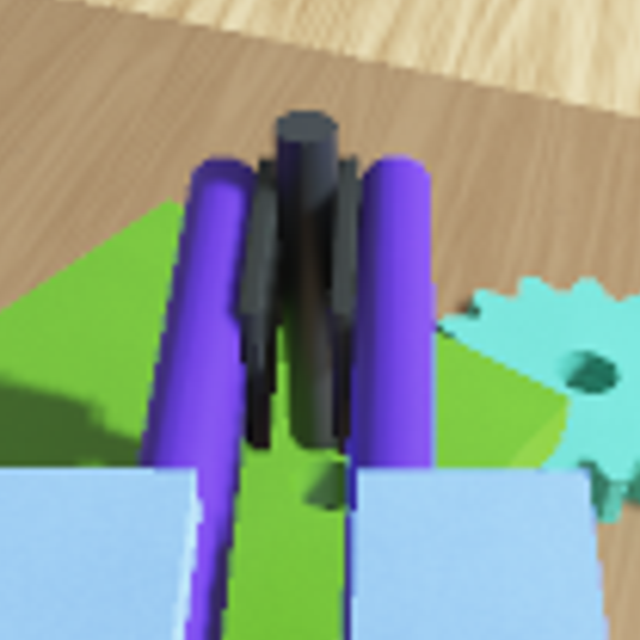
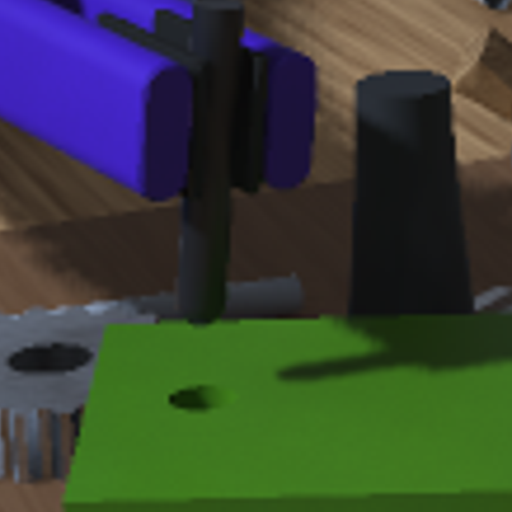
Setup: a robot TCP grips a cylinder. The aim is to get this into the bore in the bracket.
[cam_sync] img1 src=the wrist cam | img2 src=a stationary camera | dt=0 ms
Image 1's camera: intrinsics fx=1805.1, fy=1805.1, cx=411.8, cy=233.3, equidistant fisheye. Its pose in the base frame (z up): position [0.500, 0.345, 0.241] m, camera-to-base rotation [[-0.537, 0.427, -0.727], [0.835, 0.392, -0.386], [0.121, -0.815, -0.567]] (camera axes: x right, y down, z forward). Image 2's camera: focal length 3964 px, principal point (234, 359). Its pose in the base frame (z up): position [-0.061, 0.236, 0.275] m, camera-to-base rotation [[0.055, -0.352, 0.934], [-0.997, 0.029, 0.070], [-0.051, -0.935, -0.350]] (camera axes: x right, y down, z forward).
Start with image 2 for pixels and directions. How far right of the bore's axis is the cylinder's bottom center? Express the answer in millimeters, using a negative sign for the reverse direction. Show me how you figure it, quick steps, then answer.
Bottom at (199, 325), bore at (202, 398)
Gap along the axis ≈ 7.9 mm
Pushed straight in, it lands at (203, 387)
Its miss has a component of 1.7 px right
Scale that way ≈ 8.44 px/mm
Offset = 1.7 / 8.44 = 0.2 mm
Final answer: 0.2
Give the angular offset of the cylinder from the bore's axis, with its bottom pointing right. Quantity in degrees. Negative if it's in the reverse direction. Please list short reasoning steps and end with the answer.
Bottom at (199, 325)
30 mm back along its center line: (214, 78)
If it were straight, that would be at (185, 81)
The difference has a component of 29.2 px right
At about 8.64 px/mm, that's 29.2 / 8.64 = 3.4 mm
Its tail end leans asin(3.4 / 30) = 7° that way, so its bottom points left
Final answer: -7
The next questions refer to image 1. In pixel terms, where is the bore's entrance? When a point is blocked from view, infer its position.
(328, 484)
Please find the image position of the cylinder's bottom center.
(317, 446)
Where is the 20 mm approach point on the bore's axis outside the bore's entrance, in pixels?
(346, 341)
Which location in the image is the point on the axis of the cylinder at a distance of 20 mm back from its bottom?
(311, 292)
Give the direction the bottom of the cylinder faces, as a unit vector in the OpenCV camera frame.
[0.00, 0.83, 0.56]
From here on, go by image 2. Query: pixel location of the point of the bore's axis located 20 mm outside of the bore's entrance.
(192, 238)
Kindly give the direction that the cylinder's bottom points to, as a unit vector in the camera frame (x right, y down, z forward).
[-0.06, 0.95, 0.30]
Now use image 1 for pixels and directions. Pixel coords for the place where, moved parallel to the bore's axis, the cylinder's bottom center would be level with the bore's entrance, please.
(311, 500)
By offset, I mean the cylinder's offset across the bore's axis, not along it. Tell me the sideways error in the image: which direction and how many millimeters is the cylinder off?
Left, 1.6 mm
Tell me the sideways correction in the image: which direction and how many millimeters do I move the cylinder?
Right, 1.6 mm
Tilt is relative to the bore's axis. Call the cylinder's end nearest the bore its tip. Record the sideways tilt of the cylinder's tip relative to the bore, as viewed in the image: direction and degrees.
Right, 7°
